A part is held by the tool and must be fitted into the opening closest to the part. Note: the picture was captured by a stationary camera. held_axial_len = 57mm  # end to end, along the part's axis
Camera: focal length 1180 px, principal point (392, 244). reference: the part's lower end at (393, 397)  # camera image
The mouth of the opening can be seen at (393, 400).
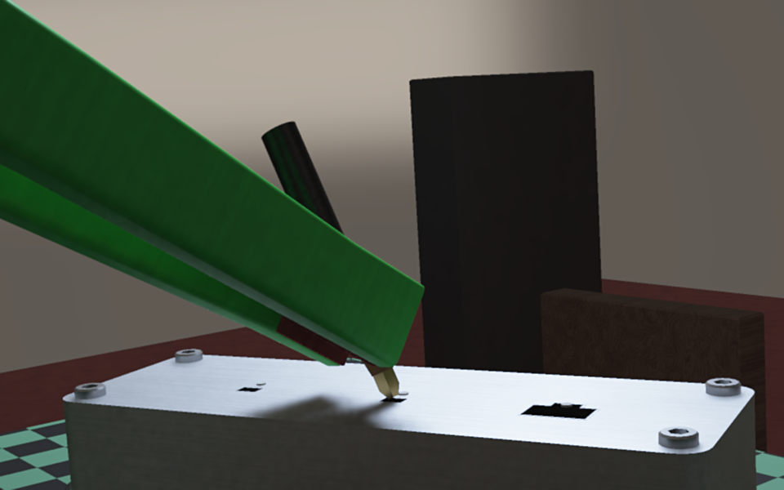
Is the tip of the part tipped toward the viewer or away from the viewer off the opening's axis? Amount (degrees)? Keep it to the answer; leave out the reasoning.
toward, 12°
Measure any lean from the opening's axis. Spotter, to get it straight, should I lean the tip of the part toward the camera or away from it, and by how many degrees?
Away from the camera, 12°
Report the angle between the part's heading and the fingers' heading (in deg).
47°
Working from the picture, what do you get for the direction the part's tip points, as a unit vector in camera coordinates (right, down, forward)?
[0.40, 0.91, -0.09]
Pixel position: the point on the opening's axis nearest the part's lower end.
(393, 396)
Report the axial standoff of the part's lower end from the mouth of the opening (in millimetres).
1 mm
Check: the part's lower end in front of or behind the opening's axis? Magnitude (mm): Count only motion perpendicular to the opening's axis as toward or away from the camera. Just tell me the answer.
0 mm
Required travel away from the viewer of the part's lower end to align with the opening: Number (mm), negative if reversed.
0
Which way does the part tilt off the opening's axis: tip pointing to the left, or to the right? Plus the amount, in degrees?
right, 20°
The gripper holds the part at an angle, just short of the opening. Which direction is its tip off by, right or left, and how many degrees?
Right, 20 degrees
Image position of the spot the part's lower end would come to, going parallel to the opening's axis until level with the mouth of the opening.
(393, 400)
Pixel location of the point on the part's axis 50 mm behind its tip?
(292, 162)
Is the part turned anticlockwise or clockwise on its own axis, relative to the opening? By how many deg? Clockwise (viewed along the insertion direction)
clockwise, 29°
